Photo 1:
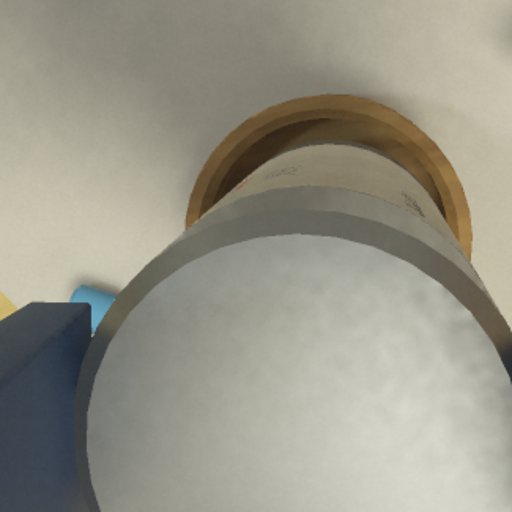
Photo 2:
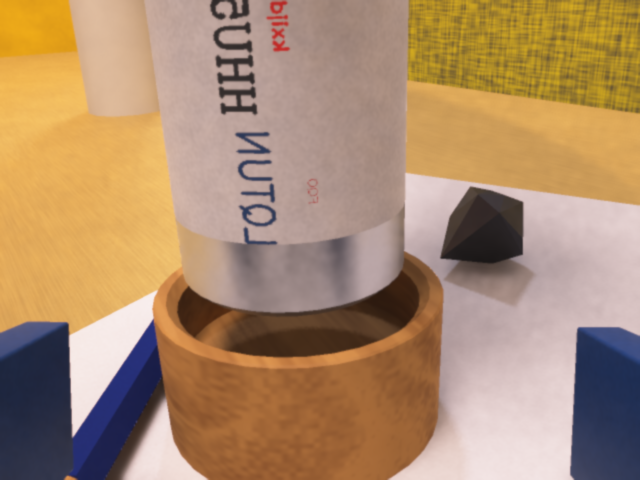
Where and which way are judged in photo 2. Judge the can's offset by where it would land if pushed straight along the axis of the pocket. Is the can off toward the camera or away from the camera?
toward the camera

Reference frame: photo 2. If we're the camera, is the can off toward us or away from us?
toward us

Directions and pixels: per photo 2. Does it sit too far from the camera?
No.
